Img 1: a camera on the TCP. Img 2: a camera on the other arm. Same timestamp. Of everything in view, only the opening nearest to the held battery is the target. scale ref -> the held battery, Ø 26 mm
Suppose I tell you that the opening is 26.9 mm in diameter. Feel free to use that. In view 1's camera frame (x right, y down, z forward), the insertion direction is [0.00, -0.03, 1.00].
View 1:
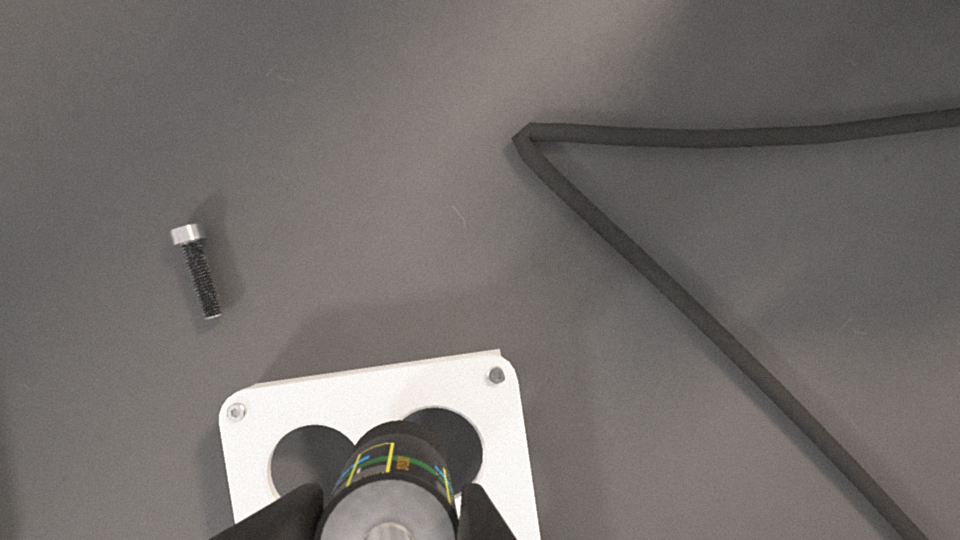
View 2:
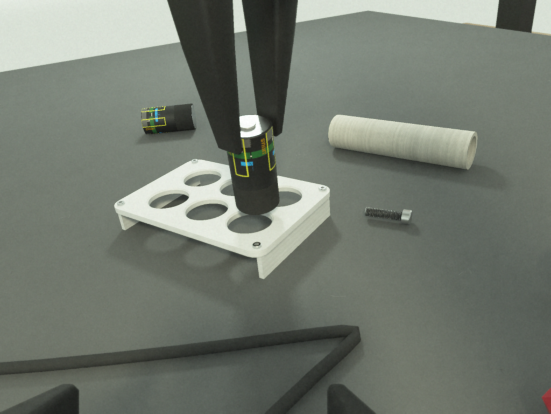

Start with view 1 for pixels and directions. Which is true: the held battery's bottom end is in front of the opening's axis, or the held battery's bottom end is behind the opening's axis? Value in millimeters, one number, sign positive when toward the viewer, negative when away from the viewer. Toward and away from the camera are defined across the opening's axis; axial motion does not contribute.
-3.2
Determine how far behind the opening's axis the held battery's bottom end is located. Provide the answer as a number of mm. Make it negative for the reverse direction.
3.2
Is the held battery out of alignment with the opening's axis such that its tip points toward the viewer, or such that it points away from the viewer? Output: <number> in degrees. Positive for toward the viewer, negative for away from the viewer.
-8
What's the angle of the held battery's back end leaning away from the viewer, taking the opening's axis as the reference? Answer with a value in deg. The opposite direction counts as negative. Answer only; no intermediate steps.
-8
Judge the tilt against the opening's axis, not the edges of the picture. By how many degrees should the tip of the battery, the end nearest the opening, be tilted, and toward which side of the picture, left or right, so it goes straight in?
4° to the right
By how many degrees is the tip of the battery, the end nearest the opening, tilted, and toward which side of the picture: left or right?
4° to the left
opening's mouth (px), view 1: (434, 456)
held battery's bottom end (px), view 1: (397, 470)
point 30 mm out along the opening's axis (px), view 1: (423, 505)
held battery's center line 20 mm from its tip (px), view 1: (394, 494)
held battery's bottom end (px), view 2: (257, 201)
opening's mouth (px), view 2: (249, 220)
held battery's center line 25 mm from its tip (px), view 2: (252, 165)
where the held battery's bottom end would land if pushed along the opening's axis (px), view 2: (259, 213)
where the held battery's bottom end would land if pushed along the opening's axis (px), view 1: (401, 459)
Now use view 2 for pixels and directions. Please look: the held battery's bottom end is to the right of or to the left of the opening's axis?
right
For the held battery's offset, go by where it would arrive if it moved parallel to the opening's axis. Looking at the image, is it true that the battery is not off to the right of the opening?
No
